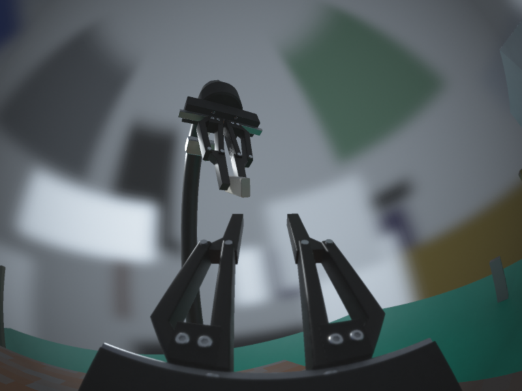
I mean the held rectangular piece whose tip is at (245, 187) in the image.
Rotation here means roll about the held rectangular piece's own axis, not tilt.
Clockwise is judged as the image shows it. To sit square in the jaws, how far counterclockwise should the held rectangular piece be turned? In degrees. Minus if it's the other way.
-10
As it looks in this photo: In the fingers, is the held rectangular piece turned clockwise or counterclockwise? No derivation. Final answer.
counterclockwise
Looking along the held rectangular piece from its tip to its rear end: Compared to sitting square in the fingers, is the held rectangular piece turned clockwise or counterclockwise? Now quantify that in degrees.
10 deg counterclockwise
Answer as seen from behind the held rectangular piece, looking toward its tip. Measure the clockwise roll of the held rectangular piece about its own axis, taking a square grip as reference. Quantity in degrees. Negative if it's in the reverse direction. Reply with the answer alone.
10
